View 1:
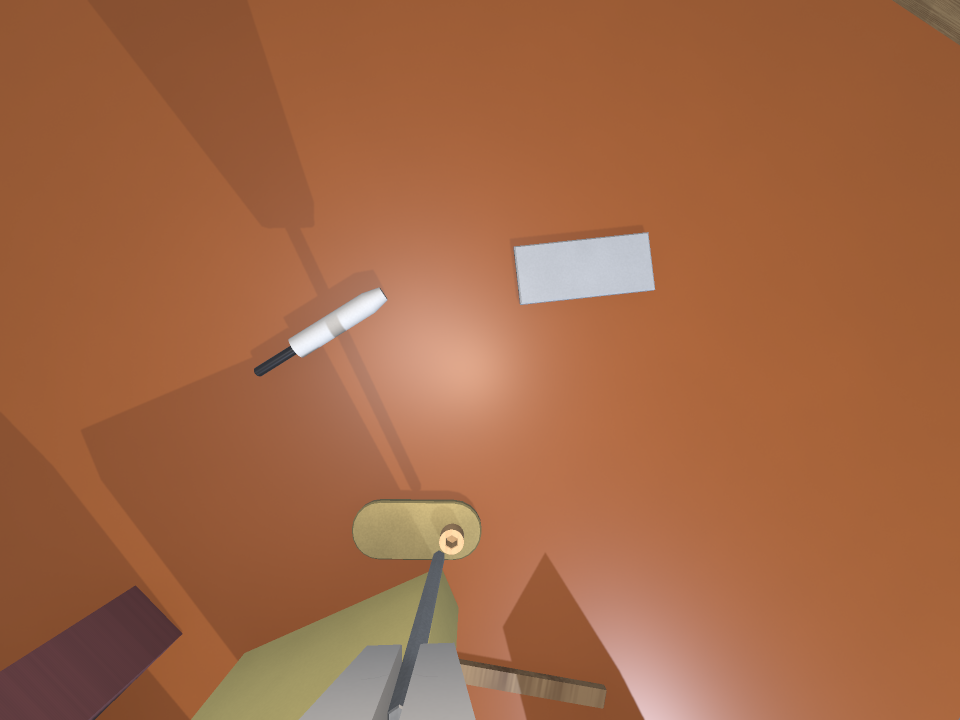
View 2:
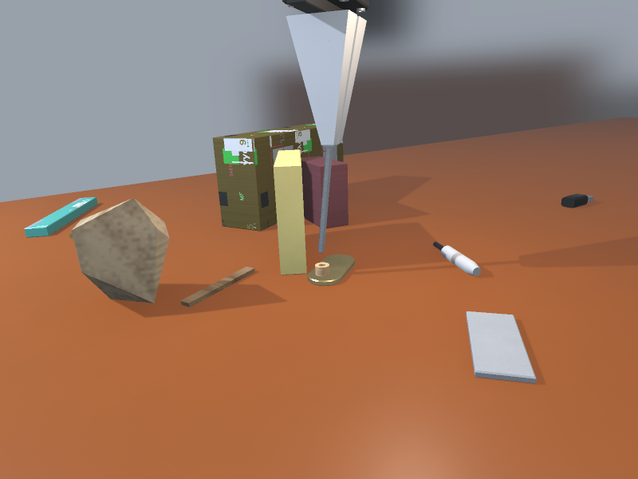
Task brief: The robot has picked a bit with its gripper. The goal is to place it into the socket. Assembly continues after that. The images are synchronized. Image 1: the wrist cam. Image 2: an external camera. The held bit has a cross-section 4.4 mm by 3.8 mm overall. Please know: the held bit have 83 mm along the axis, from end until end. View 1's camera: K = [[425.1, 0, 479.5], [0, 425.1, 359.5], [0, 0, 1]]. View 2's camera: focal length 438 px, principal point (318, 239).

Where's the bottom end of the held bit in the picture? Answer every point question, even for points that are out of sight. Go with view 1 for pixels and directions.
(439, 556)

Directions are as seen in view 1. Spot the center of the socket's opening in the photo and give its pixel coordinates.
(451, 542)

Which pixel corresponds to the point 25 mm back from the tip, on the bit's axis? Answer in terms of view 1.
(432, 583)

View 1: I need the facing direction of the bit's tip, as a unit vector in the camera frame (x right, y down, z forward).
[-0.02, 0.14, 0.99]

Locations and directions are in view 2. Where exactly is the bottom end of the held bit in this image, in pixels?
(321, 251)

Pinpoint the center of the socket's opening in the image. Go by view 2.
(322, 264)

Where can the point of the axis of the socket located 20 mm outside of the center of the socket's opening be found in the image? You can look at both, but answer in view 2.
(321, 235)

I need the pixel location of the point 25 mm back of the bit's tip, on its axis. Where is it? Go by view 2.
(323, 214)

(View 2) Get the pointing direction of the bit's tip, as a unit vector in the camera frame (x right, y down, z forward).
[-0.07, 0.93, 0.35]

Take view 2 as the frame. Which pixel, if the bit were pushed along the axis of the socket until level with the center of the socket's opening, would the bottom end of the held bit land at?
(321, 262)

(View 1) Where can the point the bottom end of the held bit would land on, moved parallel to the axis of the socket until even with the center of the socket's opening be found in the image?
(440, 547)

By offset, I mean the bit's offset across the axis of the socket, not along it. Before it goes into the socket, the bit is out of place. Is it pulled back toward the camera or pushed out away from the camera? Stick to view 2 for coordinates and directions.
Pushed out

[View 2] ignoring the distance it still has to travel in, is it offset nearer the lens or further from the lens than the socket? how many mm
further from the lens, 4.5 mm

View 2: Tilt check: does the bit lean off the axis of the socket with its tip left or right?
Left

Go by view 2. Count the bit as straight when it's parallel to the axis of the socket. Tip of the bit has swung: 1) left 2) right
1

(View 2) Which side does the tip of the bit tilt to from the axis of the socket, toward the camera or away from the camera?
Away

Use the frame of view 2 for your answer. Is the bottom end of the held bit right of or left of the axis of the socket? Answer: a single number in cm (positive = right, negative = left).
-0.05

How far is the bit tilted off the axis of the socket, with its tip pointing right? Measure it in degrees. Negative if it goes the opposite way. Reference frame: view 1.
1
